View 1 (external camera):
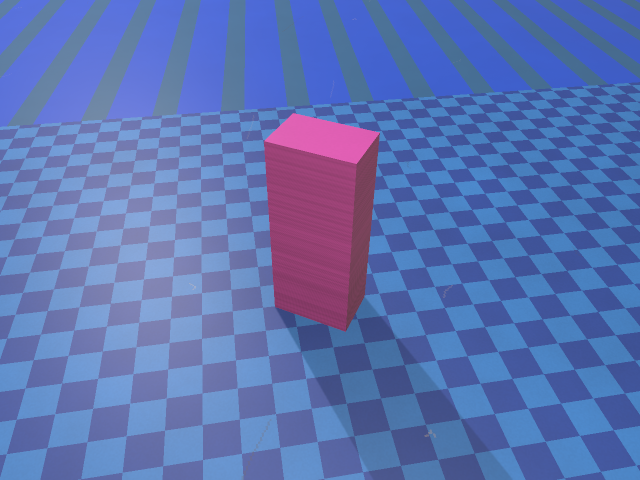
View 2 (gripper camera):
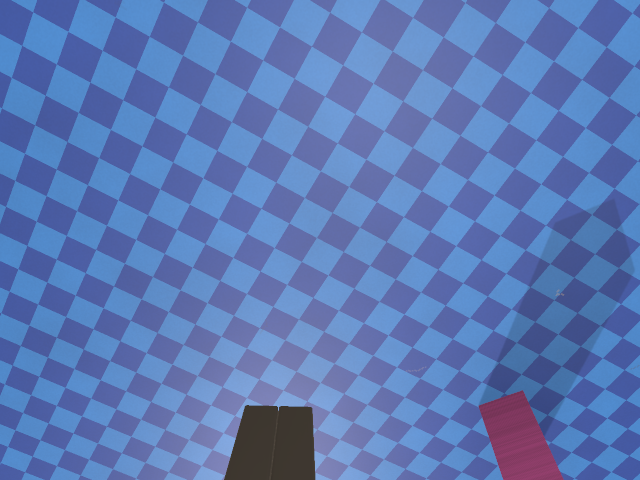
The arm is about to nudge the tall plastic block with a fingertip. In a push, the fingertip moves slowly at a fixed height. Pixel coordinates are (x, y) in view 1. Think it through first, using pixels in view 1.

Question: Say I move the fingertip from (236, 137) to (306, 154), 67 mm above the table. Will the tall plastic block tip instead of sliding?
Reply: Center of mass: (321, 229)
The push is 67 mm up, and the edge of the base is 15 mm past the center of mass.
Tipping takes table friction over about 0.2, and most tables have more.
Answer: Yes.
